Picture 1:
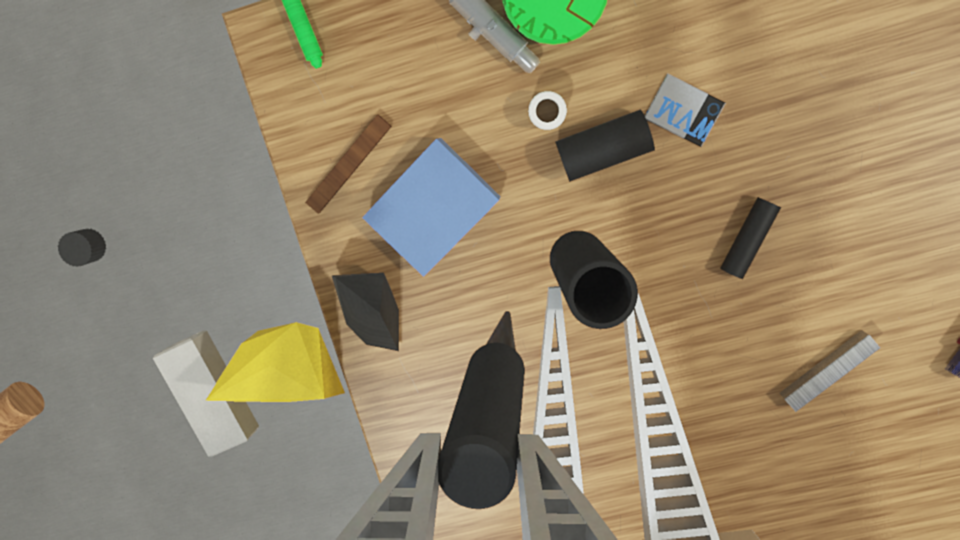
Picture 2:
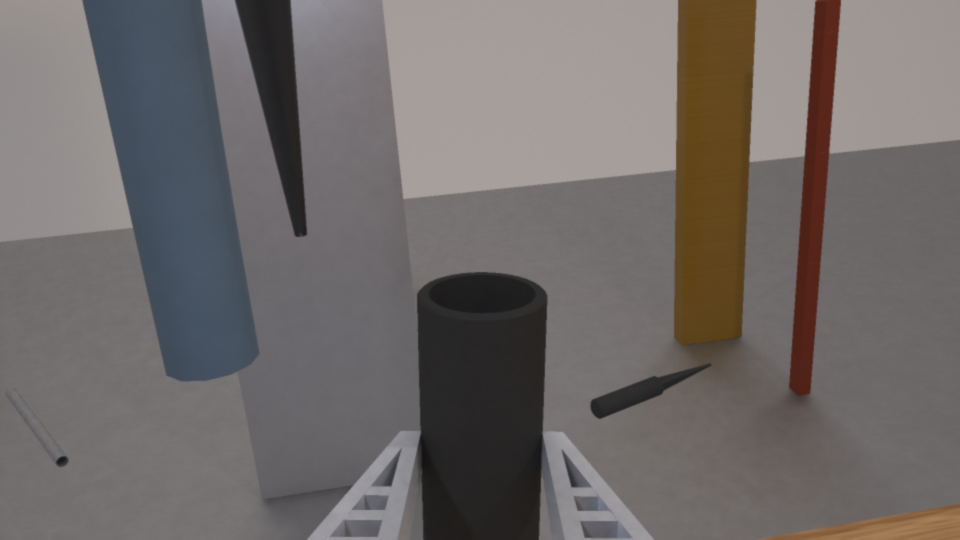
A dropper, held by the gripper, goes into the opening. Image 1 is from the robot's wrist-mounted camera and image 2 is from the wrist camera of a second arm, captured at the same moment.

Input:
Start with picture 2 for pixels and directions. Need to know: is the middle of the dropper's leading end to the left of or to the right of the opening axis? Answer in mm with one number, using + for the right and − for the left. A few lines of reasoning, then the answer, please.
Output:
Tip at [301, 235], opening at [482, 292]
Gap along the axis ≈ 9.4 mm
Pushed straight in, it lands at [305, 291]
Its miss has a component of 176.5 px to the left
Scale that way ≈ 6.34 px/mm
Offset = 176.5 / 6.34 = 27.8 mm
=> -27.8
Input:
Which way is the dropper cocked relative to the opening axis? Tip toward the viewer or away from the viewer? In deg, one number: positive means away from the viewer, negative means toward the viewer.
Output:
-1
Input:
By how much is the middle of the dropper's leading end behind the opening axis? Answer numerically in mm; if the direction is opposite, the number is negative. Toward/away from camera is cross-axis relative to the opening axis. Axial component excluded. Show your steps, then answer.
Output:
Picture 2: tip at [301, 235], opening at [482, 292]
Picture 1: tip at [507, 314], opening at [602, 295]
Let g be the gap along the axis, d the offset away from picture 2's camera, and s the offset to the right in picture 2
s ≈ -27.8 mm
In picture 2 it looks 8.8 mm out along the axis: 0.93 g + 0.35 d + 0.04 s = 8.8
In picture 1 it looks -10.1 mm out along the axis: 0.28 g - 0.9 d + 0.34 s = -10.1
Solving: g = 9.3 mm, d = 3.6 mm
=> 3.6
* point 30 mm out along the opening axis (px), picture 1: [621, 322]
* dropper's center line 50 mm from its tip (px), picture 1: [495, 374]
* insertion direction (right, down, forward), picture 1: [0.00, -0.20, 0.98]
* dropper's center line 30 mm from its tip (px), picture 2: [268, 32]
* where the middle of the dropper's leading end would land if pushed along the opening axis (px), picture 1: [506, 305]
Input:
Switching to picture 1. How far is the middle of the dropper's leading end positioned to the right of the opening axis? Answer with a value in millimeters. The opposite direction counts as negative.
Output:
-27.9
